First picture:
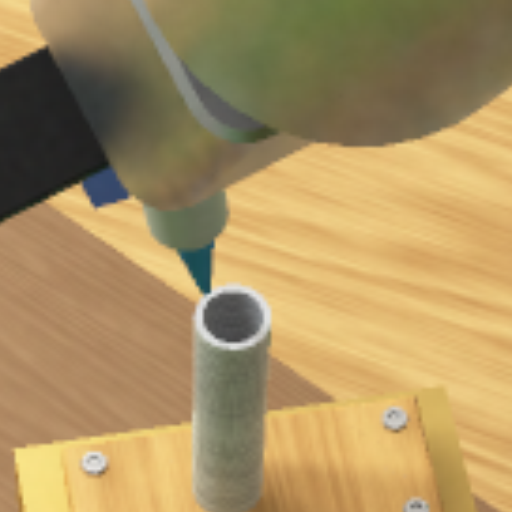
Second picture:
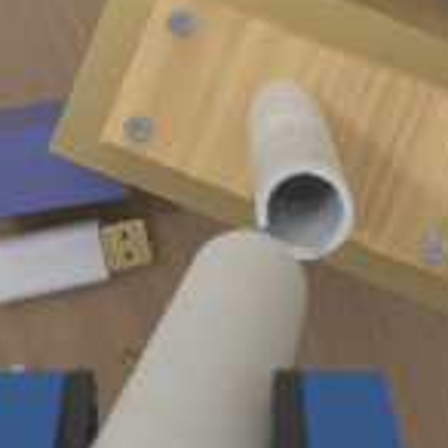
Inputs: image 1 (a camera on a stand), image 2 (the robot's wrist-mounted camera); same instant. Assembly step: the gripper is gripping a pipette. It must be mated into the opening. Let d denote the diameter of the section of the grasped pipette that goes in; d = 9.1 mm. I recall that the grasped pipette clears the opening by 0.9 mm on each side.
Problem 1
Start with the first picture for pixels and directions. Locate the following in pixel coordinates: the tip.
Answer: [205, 290]
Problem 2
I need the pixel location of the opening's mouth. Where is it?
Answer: [233, 316]
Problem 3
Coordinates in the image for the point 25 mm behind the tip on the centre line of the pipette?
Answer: [187, 213]
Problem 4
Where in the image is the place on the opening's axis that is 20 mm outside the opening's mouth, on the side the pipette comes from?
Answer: [235, 251]
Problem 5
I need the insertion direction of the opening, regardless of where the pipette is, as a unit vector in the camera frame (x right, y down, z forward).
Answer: [0.00, 0.44, 0.90]
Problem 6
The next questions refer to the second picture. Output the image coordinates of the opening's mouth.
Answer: [304, 211]
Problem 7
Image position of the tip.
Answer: [269, 230]
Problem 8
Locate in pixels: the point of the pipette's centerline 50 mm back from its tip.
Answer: [213, 378]
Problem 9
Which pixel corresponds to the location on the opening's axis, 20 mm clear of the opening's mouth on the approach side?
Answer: [314, 258]
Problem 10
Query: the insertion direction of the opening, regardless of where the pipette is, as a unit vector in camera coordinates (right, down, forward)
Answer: [0.00, -0.06, 1.00]
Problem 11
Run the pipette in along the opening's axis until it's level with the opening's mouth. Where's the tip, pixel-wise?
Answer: [266, 205]
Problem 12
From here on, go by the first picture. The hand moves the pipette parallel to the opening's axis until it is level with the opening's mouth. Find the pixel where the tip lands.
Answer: [204, 326]
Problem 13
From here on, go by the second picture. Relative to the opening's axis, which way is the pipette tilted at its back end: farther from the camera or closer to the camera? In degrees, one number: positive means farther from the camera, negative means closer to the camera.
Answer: -3
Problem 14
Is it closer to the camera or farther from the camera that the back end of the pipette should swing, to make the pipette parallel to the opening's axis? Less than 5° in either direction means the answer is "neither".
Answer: neither
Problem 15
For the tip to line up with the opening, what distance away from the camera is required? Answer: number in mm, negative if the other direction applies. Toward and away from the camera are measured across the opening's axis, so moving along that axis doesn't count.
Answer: +1.8
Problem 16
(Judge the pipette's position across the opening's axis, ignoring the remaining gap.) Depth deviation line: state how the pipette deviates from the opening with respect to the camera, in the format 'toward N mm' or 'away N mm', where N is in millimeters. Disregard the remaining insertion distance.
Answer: toward 1.8 mm
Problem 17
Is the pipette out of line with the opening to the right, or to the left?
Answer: left
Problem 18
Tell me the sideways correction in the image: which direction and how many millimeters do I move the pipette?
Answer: Right, 5.1 mm
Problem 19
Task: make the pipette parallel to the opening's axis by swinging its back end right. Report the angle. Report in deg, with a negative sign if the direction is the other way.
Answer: +8
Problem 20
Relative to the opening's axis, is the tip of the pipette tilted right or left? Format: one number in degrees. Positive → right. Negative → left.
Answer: +8
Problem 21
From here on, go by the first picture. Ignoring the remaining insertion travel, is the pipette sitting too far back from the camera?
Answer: No.
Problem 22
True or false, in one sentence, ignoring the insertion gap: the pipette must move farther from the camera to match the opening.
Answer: True, it must move farther from the camera.
